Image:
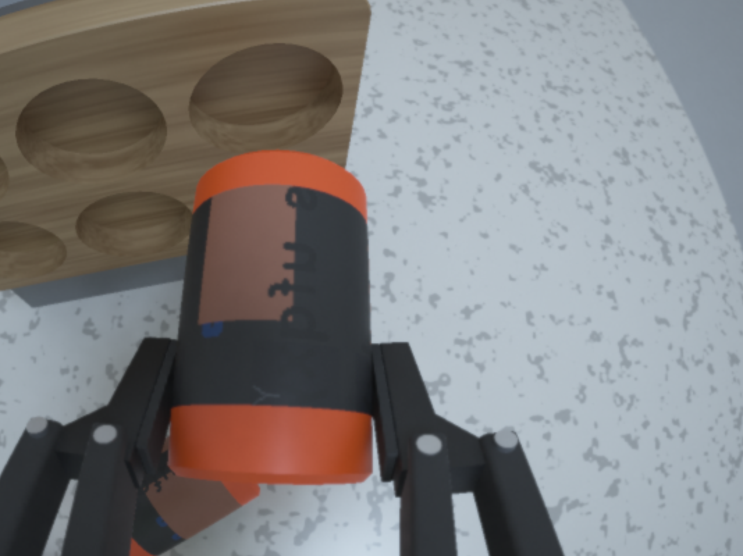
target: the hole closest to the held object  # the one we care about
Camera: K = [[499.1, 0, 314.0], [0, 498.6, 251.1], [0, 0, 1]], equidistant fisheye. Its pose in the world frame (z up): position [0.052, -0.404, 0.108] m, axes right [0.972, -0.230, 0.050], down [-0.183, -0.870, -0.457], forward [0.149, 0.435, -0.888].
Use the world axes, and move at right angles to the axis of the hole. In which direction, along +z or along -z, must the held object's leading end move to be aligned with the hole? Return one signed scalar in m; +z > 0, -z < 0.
0.0012
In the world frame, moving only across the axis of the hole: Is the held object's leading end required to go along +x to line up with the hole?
yes
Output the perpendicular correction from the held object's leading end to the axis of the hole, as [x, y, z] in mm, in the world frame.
[2.1, 0.0, 1.2]
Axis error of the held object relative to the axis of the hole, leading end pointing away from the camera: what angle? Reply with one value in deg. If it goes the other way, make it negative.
-0.7
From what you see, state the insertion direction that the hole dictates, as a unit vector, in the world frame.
[0.00, 1.00, 0.00]
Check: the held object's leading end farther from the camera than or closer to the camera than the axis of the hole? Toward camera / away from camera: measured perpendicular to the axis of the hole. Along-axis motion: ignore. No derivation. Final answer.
farther
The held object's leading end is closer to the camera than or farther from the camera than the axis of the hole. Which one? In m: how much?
0.0009 m farther
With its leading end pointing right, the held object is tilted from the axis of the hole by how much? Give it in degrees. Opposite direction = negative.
14.2
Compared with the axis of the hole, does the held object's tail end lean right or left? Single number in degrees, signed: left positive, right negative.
14.2
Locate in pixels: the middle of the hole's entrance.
(267,104)
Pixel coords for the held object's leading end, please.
(281,195)
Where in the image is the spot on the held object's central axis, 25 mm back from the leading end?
(276,284)
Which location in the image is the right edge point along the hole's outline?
(342,87)
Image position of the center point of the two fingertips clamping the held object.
(274,356)
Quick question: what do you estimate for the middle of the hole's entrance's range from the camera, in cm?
15.1 cm
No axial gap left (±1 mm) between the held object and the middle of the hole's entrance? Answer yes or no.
no
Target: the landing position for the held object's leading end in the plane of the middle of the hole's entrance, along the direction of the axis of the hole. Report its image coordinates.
(260,108)
